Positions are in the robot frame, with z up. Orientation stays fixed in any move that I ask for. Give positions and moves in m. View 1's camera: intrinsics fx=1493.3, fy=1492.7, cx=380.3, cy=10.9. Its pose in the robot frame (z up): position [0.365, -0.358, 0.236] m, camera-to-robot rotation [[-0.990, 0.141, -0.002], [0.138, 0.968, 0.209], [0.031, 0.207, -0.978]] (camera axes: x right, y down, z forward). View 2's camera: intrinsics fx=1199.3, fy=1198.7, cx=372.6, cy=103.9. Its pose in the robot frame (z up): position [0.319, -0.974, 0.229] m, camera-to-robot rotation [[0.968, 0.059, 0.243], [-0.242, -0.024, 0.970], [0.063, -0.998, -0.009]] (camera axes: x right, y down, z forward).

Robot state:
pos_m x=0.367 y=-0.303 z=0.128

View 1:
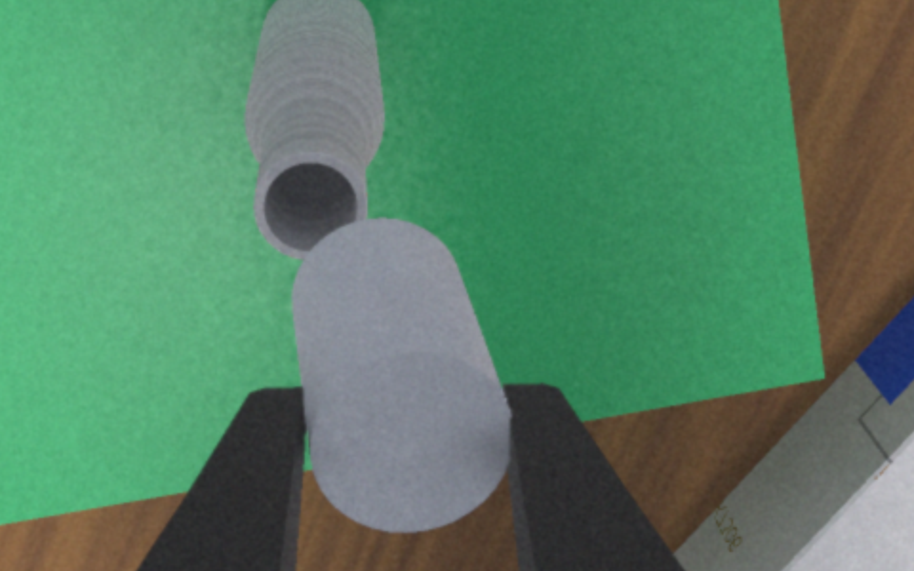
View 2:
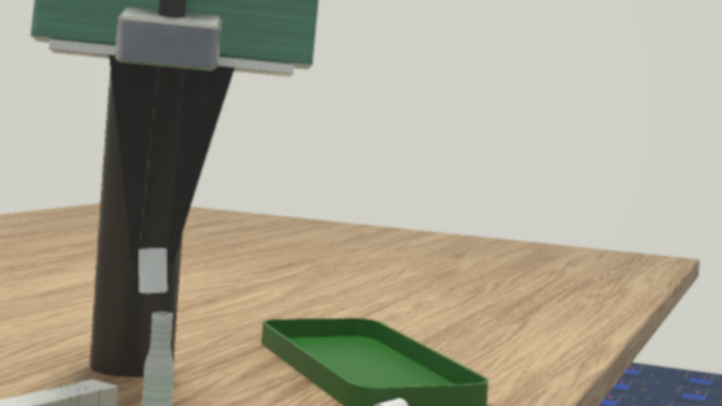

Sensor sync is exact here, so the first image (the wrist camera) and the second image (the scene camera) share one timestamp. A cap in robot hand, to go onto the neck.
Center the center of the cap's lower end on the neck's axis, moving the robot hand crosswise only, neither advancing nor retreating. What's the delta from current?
x=0.005 y=-0.005 z=0.000

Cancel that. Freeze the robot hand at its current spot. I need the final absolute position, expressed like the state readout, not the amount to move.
x=0.367 y=-0.303 z=0.128
